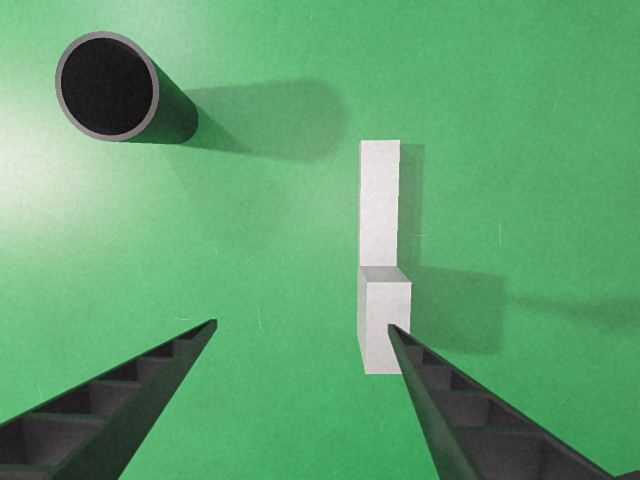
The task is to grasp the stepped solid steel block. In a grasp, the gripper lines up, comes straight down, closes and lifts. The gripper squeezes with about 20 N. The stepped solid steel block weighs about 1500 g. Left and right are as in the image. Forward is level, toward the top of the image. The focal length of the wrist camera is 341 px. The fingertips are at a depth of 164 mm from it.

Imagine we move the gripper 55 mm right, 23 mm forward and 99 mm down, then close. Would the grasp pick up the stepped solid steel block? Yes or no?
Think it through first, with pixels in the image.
Open fingertips: (328, 244) and (437, 247)
Their height above the table: 38 mm
Way in: clear.
Between the pads: nothing. They close 17 mm to the side of it.
Answer: No

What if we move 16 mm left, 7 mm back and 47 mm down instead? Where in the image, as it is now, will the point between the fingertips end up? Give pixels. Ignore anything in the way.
(280, 306)

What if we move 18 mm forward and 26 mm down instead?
(305, 275)

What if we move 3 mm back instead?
(302, 331)

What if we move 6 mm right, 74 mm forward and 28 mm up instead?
(312, 163)
